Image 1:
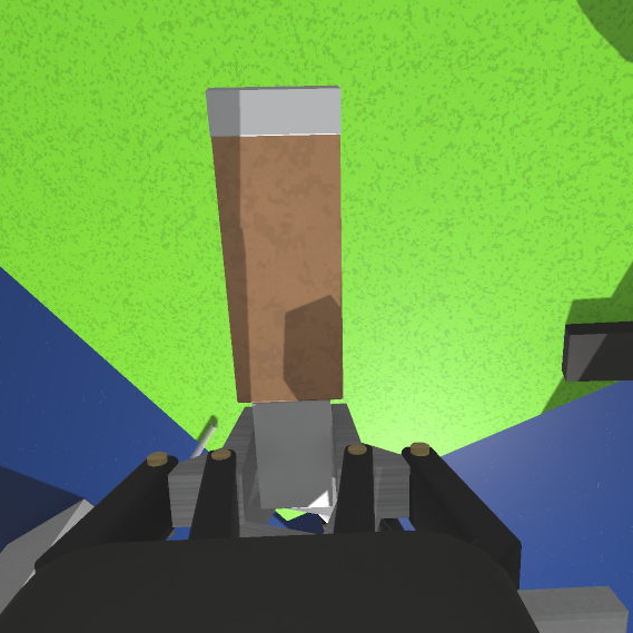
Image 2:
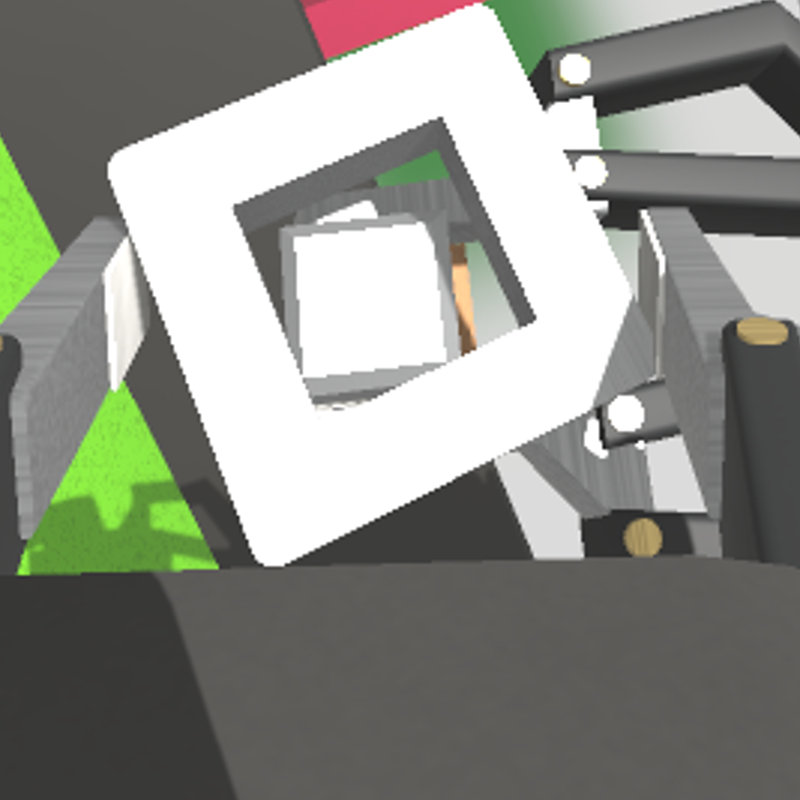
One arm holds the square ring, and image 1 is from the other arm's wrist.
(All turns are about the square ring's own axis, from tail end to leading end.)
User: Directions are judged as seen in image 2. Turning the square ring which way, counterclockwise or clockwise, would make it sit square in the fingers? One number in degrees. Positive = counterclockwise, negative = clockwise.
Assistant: -24
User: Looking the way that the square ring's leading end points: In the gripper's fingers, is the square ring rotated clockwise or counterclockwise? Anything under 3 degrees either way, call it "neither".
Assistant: Counterclockwise
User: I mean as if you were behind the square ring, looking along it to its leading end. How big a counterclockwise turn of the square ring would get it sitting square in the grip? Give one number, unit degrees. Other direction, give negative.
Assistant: -24
